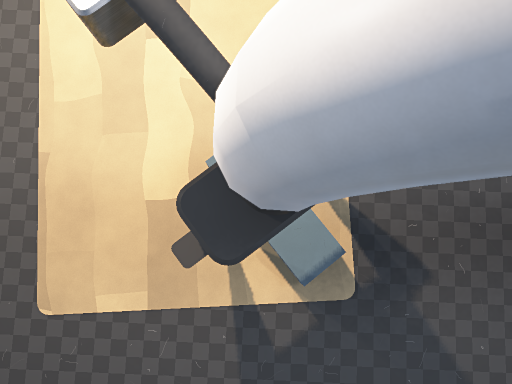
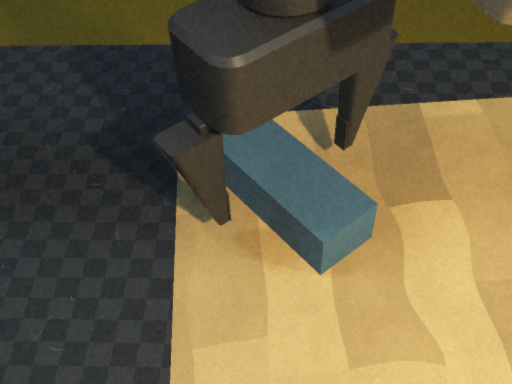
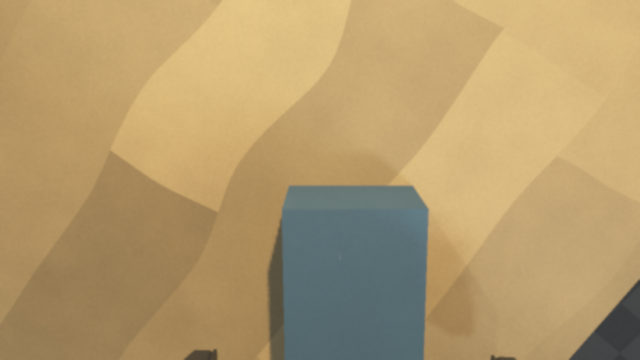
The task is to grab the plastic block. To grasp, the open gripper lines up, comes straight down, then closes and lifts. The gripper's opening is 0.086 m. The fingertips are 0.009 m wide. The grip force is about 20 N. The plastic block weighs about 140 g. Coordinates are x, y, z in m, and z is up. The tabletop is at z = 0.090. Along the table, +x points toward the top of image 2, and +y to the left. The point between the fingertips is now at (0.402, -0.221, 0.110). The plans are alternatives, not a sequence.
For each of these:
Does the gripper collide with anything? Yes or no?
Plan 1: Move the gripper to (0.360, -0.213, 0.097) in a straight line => Yes
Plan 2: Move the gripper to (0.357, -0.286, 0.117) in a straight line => No
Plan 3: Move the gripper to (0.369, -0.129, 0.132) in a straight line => Yes
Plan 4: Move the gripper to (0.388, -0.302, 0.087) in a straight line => Yes
